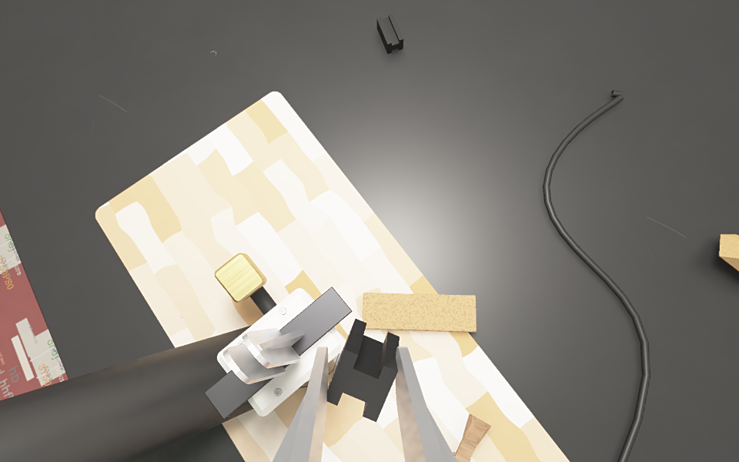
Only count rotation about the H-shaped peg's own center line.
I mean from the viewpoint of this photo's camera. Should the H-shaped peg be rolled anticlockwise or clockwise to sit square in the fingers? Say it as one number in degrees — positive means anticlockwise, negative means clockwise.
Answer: 21
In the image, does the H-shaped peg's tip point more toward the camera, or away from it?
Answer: away
